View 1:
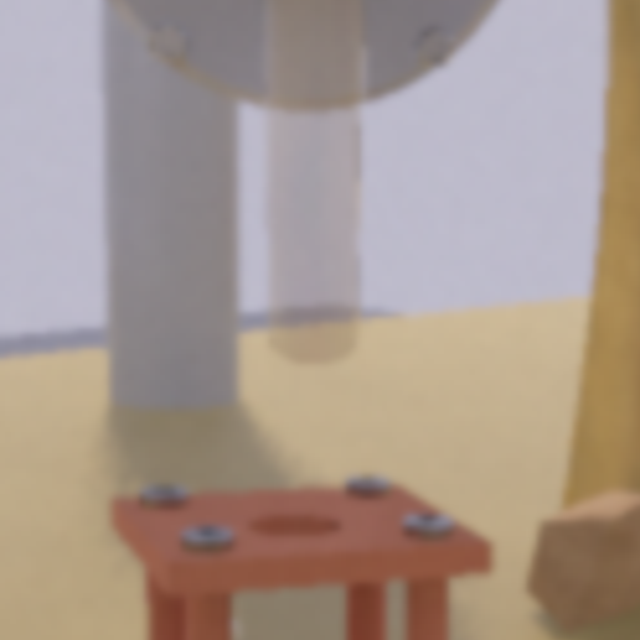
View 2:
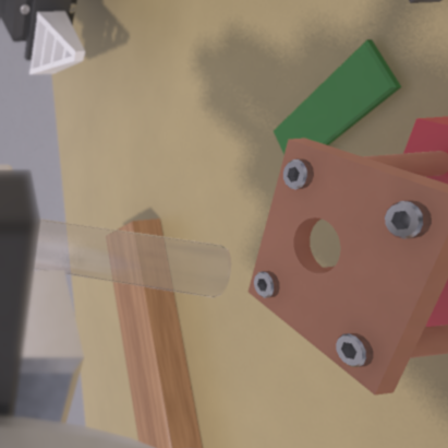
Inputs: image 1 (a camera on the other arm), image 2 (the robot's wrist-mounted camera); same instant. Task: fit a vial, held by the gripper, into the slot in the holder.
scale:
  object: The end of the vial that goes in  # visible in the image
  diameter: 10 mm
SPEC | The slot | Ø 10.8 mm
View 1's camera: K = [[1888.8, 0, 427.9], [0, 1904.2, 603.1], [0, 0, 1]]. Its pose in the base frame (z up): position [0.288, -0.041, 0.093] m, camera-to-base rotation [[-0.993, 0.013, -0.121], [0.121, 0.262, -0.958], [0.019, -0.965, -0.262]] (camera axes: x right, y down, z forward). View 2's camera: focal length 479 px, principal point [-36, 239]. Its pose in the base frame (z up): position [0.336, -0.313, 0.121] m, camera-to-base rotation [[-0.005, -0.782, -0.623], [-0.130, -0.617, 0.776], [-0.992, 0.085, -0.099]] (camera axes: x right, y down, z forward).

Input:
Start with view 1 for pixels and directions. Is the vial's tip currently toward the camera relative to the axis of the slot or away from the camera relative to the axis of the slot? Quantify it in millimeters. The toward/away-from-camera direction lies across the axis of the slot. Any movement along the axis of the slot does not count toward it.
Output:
2.5 mm away
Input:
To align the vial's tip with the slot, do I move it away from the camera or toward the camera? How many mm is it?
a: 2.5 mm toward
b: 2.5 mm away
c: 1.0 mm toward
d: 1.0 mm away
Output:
a
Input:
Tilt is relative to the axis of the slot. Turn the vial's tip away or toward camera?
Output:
toward
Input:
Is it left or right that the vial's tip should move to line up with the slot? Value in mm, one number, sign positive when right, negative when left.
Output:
-2.1
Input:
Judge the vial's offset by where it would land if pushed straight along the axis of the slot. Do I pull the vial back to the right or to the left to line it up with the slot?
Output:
left
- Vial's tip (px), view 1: [313, 345]
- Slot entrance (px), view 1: [294, 525]
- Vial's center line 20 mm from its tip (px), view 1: [313, 175]
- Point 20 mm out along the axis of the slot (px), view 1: [294, 348]
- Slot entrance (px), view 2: [315, 245]
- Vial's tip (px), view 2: [221, 272]
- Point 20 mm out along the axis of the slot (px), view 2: [218, 254]
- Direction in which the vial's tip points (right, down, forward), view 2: [0.98, 0.15, -0.16]
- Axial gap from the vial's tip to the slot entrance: 20.0 mm
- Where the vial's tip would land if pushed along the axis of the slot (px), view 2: [319, 262]
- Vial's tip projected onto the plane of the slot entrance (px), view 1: [312, 520]
